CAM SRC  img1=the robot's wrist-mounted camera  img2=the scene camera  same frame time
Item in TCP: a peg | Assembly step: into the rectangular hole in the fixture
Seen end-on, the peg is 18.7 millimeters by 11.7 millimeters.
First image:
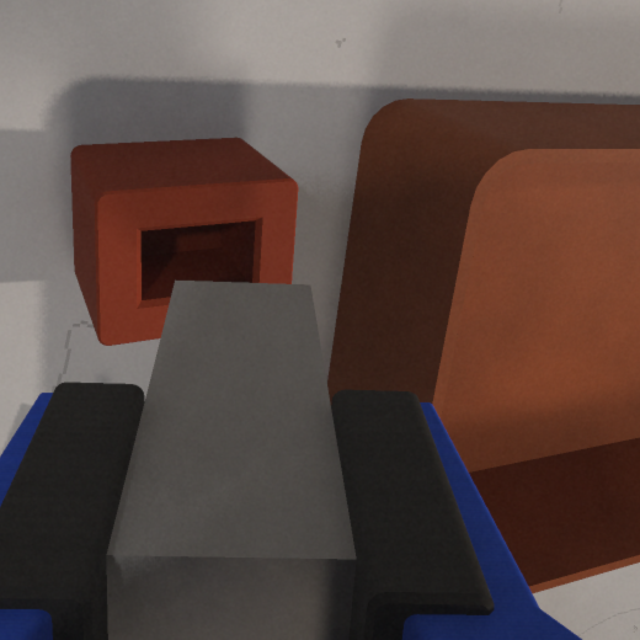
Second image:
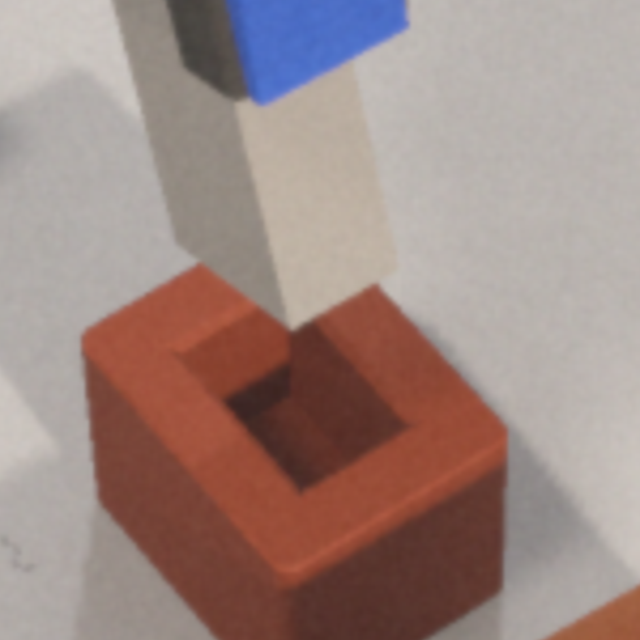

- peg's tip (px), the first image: [241, 321]
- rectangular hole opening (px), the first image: [200, 262]
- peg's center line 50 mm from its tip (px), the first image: [230, 612]
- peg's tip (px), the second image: [287, 256]
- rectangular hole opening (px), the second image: [293, 384]
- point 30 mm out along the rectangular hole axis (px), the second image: [286, 187]
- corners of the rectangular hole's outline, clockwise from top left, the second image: [179, 347], [286, 285], [408, 420], [301, 485]
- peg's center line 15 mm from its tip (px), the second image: [252, 117]
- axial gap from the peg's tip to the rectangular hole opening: 20.0 mm
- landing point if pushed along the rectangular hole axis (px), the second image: [291, 385]
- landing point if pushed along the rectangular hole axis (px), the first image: [200, 263]
